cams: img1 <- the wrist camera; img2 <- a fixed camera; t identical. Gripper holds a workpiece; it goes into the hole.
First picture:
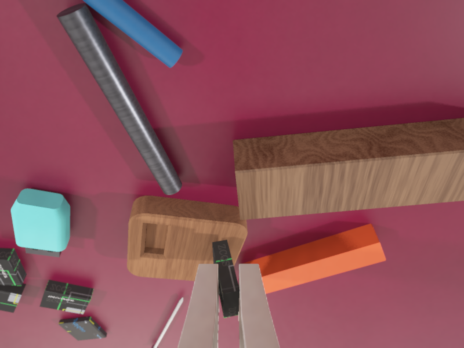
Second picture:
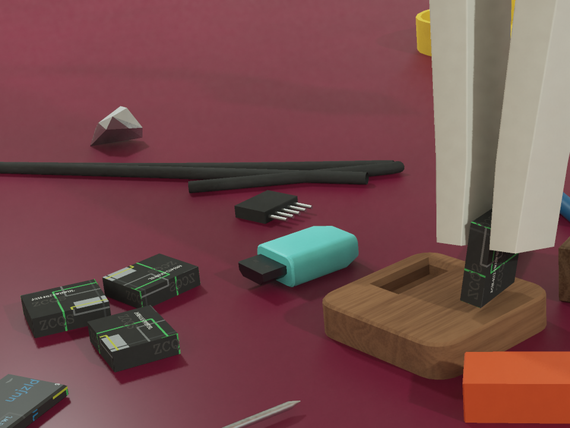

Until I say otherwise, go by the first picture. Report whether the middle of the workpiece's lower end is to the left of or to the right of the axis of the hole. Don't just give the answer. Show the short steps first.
Leading end at (220, 254), hole at (155, 242)
Gap along the axis ≈ 2.8 mm
Pushed straight in, it lands at (219, 248)
Its miss has a component of 64.9 px right
Scale that way ≈ 2.32 px/mm
Offset = 64.9 / 2.32 = 28.0 mm
Final answer: Right

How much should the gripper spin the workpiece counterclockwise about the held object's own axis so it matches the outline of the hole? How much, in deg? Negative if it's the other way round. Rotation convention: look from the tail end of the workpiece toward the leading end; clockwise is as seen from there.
-13

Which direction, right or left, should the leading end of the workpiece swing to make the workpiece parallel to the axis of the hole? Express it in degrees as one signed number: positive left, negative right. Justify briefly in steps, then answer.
Leading end at (220, 254)
20 mm back along its center line: (229, 296)
If it were straight, that would be at (221, 298)
The difference has a component of 8.5 px right
At about 2.54 px/mm, that's 8.5 / 2.54 = 3.3 mm
Its tail end leans asin(3.3 / 20) = 9° that way, so its leading end points left
Final answer: -9

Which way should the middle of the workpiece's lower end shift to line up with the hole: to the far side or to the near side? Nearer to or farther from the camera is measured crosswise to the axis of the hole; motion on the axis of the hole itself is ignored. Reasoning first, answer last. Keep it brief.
The first picture: leading end at (220, 254), hole at (155, 242)
The second picture: leading end at (487, 291), hole at (414, 275)
Let g be the gap along the axis, d the offset away from the first picture's camera, and s the offset to the right in the first picture
s ≈ 27.9 mm
In the first picture it looks 2.3 mm out along the axis: 0.82 g + 0.57 d - 0.06 s = 2.3
In the second picture it looks -5.4 mm out along the axis: 0.92 g - 0.31 d - 0.25 s = -5.4
Solving: g = 2.7 mm, d = 3.0 mm
Final answer: Near side

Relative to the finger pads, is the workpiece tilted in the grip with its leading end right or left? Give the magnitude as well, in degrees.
Left, 12°
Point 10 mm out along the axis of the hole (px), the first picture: (152, 262)
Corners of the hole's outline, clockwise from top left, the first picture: (146, 225), (168, 227), (163, 257), (143, 255)
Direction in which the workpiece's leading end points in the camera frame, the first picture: [-0.21, -0.66, 0.73]
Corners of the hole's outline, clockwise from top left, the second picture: (376, 283), (428, 259), (450, 266), (398, 291)
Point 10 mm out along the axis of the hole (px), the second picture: (412, 243)
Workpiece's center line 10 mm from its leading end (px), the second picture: (492, 259)
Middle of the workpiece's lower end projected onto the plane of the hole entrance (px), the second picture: (487, 300)
